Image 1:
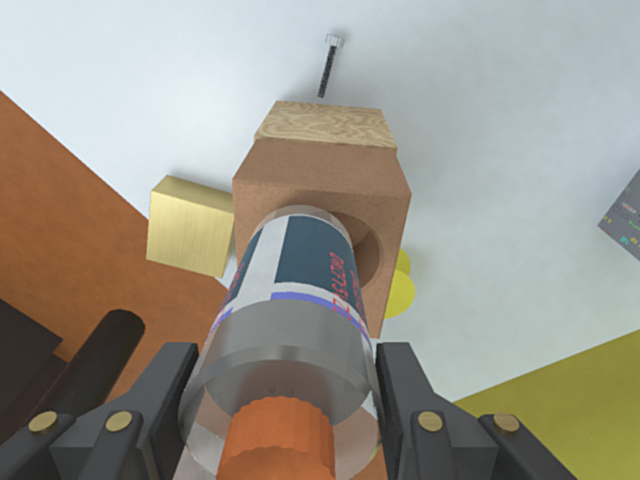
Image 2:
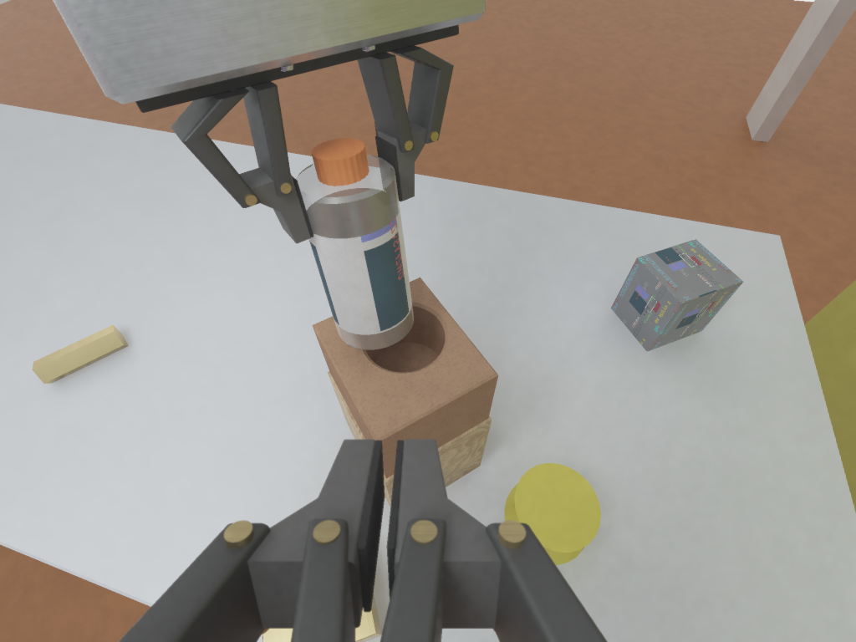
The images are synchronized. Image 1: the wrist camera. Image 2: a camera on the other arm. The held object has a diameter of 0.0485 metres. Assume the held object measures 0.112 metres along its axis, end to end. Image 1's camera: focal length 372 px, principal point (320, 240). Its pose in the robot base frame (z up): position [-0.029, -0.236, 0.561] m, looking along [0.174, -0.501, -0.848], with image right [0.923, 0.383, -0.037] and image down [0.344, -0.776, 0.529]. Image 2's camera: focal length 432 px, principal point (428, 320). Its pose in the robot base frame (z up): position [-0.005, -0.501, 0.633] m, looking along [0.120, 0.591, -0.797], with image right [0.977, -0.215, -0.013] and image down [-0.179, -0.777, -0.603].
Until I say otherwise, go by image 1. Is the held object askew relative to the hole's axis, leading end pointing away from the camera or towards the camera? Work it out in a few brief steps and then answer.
If it were straight, the held object would be seen about 34° from end-on
It's seen about 25° from end-on
Its back end leans 34 - 25 = 9° towards the camera, so its leading end points away from the camera
So: Away
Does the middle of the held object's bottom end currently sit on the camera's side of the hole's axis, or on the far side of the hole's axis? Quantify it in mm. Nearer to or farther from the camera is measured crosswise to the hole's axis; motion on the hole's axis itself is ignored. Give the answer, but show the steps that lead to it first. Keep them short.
Image 1: leading end at (301, 252), hole at (328, 260)
Image 2: leading end at (376, 323), hole at (404, 335)
Let g be the gap along the axis, d the offset away from image 1's camera, and s the offset to the right in image 1
s ≈ -13.9 mm
In image 1 it looks -3.5 mm out along the axis: 0.58 g + 0.82 d + 0.05 s = -3.5
In image 2 it looks 9.3 mm out along the axis: 0.58 g - 0.74 d + 0.33 s = 9.3
Solving: g = 10.3 mm, d = -10.7 mm
So: Camera's side, 10.7 mm
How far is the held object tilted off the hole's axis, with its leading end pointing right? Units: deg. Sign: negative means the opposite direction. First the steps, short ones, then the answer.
Leading end at (301, 252)
50 mm back along its center line: (294, 312)
If it were straight, that would be at (290, 329)
The difference has a component of 3.6 px right
At about 2.8 px/mm, that's 3.6 / 2.8 = 1.3 mm
Its back end leans asin(1.3 / 50) = 1° that way, so its leading end points left
So: -1
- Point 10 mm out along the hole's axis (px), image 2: (403, 326)
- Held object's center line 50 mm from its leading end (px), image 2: (362, 259)
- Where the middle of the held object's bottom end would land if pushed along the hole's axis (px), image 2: (377, 332)
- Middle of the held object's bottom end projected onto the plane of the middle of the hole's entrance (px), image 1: (302, 240)
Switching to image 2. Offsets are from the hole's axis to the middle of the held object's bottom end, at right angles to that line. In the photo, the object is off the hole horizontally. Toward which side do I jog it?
The right side
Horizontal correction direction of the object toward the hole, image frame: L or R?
R
